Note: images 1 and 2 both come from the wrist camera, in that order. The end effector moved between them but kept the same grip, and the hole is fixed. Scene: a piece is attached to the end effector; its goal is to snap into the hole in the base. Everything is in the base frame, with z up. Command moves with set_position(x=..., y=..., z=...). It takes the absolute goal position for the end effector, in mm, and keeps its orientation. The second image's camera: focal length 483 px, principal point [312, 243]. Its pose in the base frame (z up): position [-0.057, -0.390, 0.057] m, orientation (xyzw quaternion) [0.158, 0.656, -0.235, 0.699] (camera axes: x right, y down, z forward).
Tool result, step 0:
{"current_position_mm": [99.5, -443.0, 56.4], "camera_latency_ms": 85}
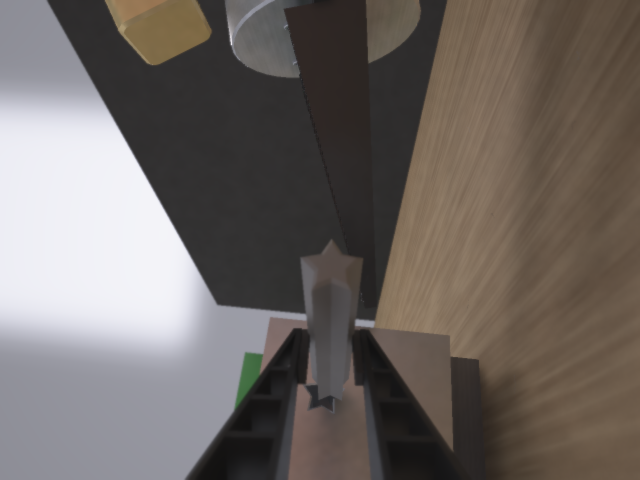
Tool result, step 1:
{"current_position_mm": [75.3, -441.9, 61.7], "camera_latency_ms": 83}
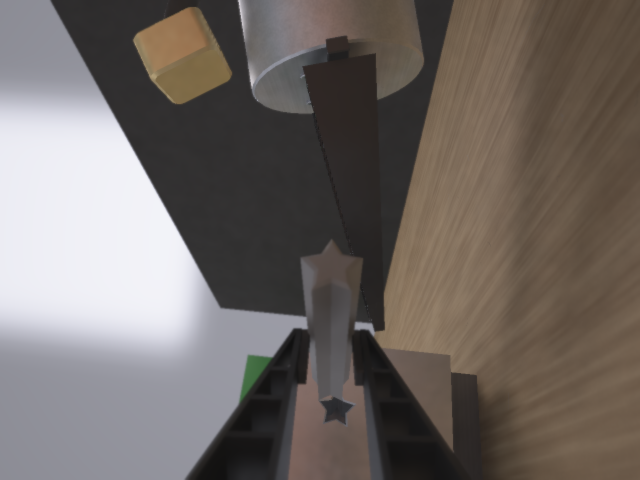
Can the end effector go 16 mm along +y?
set_position(x=75.3, y=-425.9, z=61.7)
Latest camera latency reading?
83 ms
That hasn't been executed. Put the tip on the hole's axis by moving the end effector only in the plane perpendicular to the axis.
set_position(x=75.3, y=-442.0, z=59.1)
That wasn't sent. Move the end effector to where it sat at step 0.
set_position(x=99.5, y=-443.0, z=56.4)
